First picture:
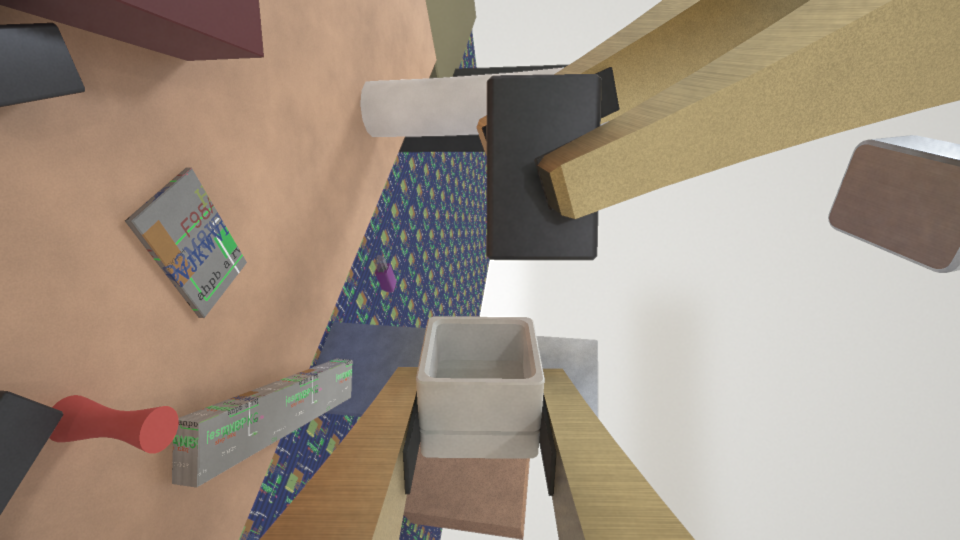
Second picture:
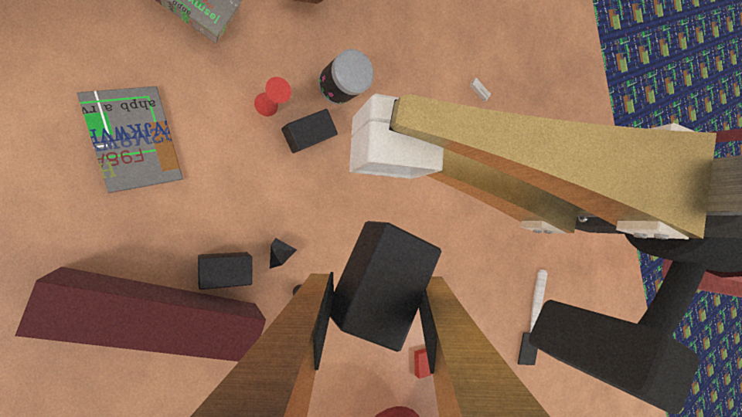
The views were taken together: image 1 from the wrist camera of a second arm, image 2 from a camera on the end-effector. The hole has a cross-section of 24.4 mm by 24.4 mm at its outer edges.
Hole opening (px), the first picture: (480,345)
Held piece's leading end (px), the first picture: (537,258)
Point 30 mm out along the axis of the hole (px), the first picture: (481,235)
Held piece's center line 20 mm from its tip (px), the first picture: (538,170)
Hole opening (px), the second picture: (393,171)
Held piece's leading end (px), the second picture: (402,233)
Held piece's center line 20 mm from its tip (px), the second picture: (380,285)
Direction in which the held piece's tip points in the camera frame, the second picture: [0.40, -0.91, 0.13]
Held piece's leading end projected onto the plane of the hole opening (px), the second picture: (406,166)
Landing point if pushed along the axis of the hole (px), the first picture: (531,346)

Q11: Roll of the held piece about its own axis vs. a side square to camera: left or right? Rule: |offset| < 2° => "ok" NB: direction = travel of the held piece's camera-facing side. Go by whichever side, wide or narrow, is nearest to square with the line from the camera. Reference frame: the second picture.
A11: Right

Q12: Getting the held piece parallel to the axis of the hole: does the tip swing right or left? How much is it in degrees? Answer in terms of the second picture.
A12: 20.0° left

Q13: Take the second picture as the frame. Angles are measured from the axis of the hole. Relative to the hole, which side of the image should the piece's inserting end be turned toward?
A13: Left

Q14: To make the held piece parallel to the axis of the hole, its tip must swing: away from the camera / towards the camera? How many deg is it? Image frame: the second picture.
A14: 7.7° towards

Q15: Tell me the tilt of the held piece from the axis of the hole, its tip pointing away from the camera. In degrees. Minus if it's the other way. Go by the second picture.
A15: 7.7

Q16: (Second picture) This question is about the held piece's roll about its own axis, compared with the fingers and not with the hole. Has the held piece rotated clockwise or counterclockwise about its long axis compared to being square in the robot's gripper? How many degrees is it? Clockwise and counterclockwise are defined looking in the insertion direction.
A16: 22.1° clockwise

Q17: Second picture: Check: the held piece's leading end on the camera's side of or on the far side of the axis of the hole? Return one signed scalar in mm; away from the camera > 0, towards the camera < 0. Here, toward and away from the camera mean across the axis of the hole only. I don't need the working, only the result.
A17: -12

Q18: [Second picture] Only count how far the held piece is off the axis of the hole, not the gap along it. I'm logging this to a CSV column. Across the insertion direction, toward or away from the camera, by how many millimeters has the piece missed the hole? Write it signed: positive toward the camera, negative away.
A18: 12

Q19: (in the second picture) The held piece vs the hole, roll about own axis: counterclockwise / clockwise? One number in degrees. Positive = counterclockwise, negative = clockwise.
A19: -2.4
